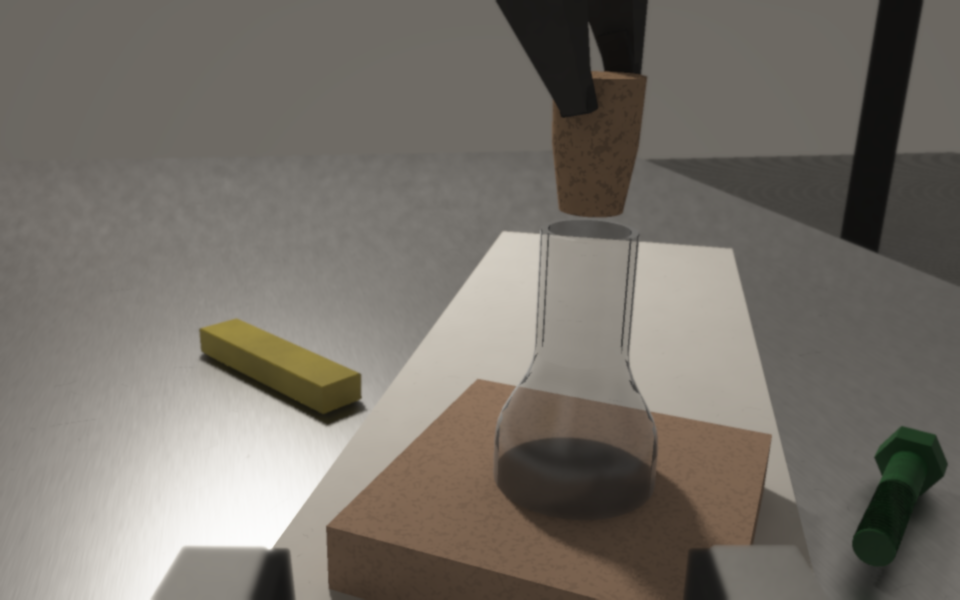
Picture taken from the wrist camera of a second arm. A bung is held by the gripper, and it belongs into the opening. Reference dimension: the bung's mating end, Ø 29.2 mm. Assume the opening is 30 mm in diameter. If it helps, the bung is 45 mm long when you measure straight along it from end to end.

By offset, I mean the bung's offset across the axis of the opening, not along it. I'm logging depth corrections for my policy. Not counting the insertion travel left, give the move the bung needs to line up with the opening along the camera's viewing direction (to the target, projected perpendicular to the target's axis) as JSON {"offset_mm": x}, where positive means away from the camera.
{"offset_mm": 7.7}
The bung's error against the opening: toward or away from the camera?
Toward
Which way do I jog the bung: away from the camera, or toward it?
away
